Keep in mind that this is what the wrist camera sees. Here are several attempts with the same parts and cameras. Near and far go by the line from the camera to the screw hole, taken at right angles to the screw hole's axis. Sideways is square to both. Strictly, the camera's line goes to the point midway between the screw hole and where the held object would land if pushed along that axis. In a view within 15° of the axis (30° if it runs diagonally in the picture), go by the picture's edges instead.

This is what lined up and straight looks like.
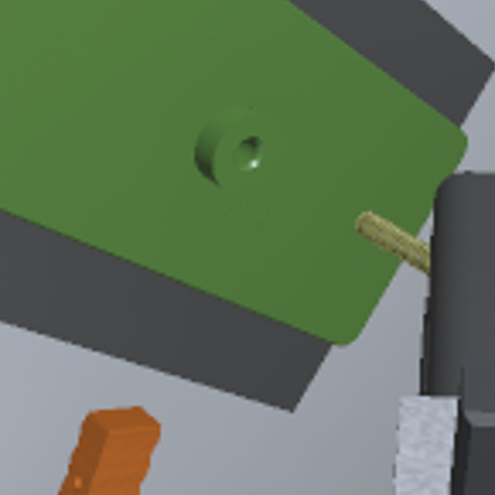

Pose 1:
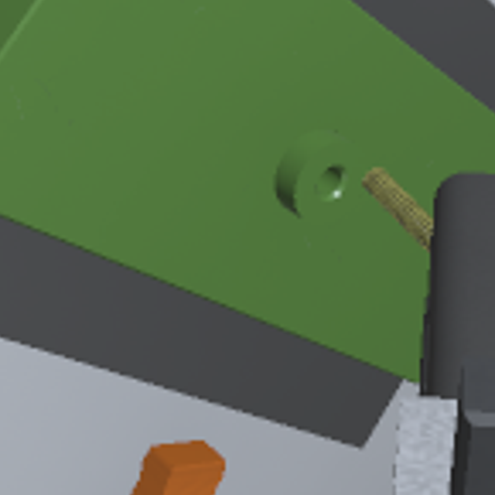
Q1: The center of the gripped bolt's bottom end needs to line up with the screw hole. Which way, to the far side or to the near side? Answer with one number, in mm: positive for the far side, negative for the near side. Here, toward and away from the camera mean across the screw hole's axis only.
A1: 2.2
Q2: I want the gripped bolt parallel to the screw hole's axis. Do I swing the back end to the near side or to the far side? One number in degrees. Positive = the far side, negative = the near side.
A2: -11
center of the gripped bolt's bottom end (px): (372, 177)
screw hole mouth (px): (331, 183)
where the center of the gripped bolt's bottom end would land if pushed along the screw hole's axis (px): (337, 156)

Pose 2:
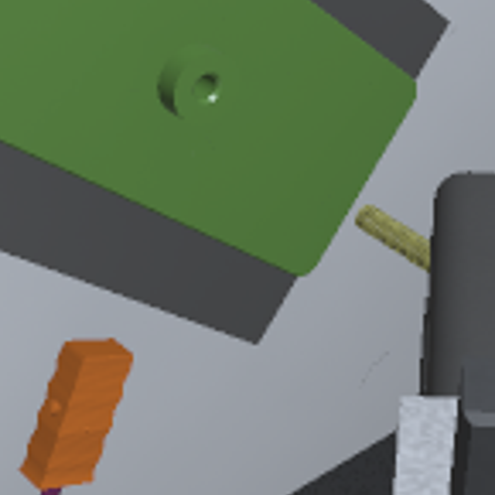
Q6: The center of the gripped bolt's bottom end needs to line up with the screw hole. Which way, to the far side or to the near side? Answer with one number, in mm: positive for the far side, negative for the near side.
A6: 6.4
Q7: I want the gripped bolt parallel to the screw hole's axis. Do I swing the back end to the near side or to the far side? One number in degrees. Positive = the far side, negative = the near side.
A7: -1
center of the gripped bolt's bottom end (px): (364, 215)
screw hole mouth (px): (207, 88)
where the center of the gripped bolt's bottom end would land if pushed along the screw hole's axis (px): (166, 100)

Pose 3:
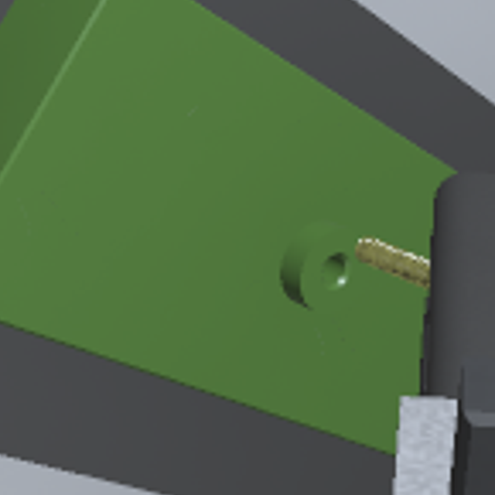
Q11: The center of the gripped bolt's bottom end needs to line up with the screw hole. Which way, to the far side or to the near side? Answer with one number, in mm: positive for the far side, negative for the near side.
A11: 4.3
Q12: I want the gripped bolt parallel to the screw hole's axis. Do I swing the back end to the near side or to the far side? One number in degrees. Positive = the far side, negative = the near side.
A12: 0
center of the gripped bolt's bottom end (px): (364, 248)
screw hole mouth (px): (336, 271)
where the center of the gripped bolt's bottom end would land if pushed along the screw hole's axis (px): (329, 234)

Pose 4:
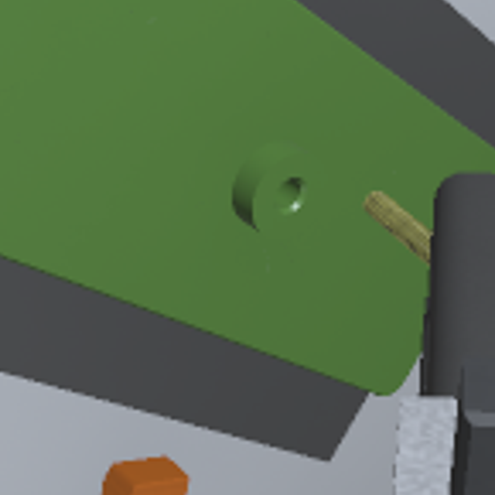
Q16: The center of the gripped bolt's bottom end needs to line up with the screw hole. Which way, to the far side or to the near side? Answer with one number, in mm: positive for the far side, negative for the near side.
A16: -6.0
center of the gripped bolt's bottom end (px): (373, 201)
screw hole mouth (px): (290, 195)
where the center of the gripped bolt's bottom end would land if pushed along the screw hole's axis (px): (334, 178)

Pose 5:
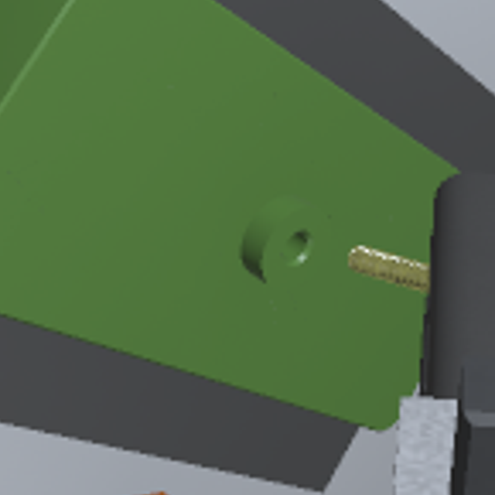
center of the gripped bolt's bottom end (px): (356, 257)
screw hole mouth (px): (297, 248)
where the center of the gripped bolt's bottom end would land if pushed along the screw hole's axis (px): (307, 229)

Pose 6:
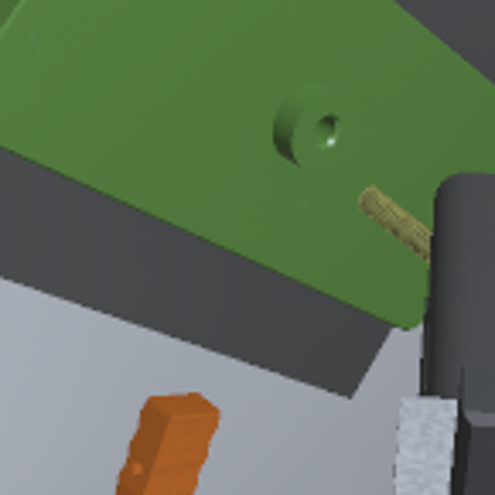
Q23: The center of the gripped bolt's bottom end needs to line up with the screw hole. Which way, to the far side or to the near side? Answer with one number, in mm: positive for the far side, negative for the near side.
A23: 4.7
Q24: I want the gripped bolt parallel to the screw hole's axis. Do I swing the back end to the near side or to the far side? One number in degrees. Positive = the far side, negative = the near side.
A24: -5
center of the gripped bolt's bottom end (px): (367, 197)
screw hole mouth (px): (326, 132)
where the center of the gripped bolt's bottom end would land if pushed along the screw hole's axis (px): (290, 153)

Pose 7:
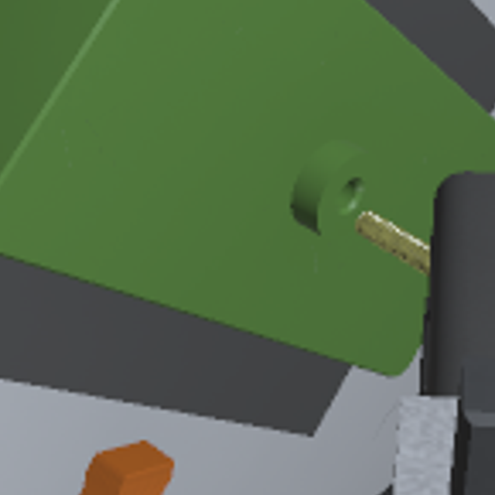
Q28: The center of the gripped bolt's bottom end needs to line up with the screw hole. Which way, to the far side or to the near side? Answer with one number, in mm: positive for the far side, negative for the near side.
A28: -6.5
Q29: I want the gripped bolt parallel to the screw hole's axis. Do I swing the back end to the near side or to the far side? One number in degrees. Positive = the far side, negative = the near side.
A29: 10
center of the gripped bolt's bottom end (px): (364, 222)
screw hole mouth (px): (349, 196)
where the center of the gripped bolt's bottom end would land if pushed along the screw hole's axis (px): (362, 221)
